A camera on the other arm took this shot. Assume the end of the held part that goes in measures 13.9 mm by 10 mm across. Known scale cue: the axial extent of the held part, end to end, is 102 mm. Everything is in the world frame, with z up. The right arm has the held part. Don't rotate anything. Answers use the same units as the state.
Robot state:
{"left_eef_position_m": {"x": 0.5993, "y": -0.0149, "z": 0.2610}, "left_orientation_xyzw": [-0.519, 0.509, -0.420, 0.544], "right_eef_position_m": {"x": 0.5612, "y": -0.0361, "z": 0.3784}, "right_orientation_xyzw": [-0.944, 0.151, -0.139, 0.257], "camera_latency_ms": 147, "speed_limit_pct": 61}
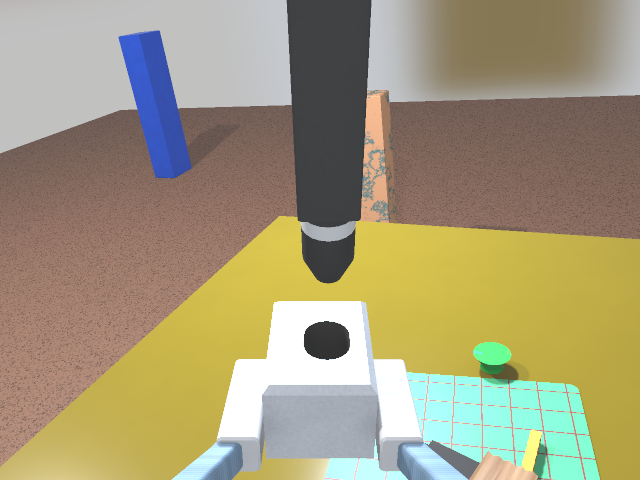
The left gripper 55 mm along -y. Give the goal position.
{"x": 0.5993, "y": -0.0699, "z": 0.2610}
